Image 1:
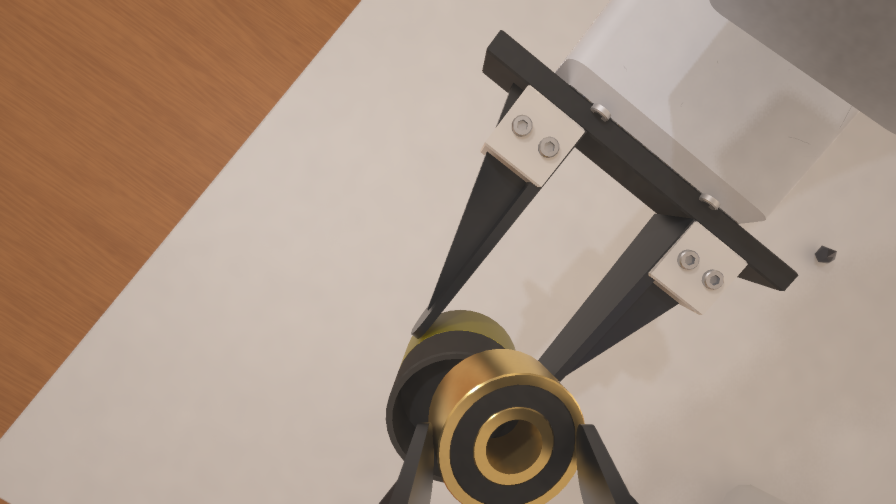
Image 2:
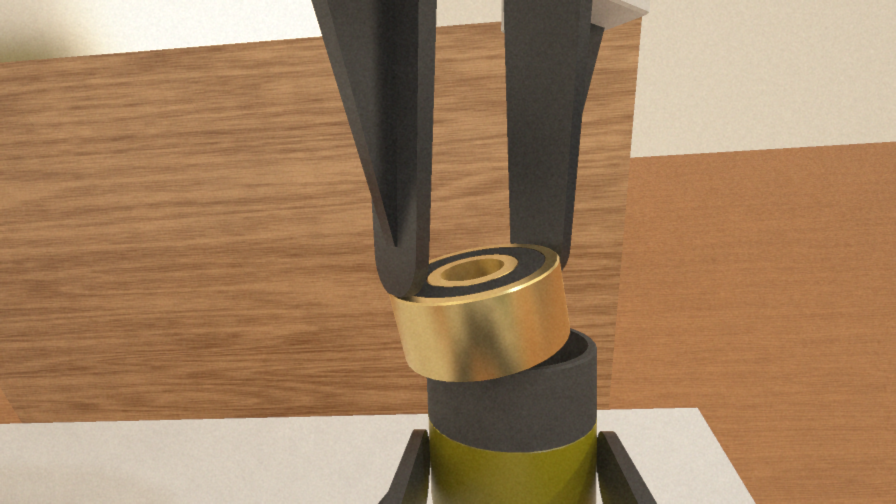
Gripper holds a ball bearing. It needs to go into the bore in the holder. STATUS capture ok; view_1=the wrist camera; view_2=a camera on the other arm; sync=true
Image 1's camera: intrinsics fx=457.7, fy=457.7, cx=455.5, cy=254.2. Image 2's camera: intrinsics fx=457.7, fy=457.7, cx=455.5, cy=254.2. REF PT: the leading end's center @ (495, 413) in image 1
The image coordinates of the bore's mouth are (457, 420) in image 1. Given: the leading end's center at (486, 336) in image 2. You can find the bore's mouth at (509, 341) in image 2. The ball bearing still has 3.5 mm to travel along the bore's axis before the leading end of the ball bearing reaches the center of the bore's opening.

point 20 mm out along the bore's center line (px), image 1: (454, 477)
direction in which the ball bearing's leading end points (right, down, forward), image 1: [-0.19, -0.16, 0.97]
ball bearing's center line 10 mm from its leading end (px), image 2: (475, 285)
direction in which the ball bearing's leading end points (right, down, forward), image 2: [0.20, 0.95, 0.25]
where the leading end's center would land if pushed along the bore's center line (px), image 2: (486, 354)
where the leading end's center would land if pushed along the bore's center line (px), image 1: (495, 405)
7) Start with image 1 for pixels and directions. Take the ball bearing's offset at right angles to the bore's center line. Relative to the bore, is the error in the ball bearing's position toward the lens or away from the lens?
Toward the lens
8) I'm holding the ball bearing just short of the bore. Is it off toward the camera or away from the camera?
It's off toward the camera.
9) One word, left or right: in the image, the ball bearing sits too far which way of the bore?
right
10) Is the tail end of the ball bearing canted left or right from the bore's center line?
right
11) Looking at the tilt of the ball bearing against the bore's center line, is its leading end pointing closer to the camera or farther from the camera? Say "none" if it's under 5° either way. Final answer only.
none
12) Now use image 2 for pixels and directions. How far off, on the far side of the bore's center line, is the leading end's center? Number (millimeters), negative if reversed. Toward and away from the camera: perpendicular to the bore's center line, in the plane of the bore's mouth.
-8
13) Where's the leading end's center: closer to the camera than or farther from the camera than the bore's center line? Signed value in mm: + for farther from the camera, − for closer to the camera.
-8
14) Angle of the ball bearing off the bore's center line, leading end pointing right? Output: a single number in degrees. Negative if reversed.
9.3
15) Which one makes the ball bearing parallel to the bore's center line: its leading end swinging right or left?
left
